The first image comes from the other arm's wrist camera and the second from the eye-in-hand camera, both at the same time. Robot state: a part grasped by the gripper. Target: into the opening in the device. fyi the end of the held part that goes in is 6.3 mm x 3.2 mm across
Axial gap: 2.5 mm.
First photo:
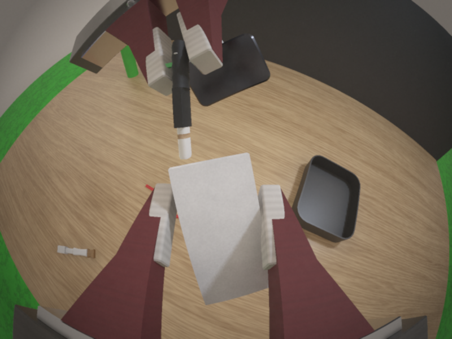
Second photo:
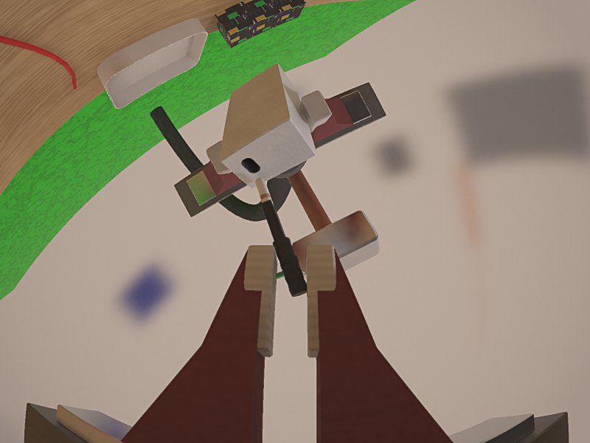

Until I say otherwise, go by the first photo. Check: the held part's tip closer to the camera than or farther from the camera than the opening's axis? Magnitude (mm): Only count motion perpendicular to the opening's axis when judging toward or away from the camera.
6.5 mm closer
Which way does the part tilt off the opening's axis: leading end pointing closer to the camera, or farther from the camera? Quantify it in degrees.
15.5° farther
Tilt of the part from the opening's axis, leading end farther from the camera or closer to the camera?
Farther
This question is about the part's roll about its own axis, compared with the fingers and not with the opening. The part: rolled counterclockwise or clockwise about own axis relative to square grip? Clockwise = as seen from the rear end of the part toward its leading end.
Counterclockwise
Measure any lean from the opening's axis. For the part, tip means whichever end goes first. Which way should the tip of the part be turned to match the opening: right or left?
Right
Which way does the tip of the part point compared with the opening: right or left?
Left
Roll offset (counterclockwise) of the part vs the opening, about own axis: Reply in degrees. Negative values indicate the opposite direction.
-19.3
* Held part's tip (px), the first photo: (185, 157)
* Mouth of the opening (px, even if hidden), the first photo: (189, 165)
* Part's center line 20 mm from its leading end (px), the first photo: (181, 100)
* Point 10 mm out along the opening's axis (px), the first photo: (185, 140)
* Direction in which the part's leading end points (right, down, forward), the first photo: [0.04, 0.97, 0.26]
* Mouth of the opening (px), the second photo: (250, 165)
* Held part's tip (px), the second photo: (260, 182)
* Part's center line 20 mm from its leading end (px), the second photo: (277, 231)
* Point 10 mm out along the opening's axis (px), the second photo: (251, 186)
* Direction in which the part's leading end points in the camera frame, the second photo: [-0.34, -0.86, 0.38]
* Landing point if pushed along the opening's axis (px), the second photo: (260, 177)
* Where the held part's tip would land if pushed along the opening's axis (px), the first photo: (187, 164)
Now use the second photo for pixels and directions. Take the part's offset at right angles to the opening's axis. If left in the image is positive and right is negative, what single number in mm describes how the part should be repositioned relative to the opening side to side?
+3.2 mm
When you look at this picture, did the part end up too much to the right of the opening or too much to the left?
right
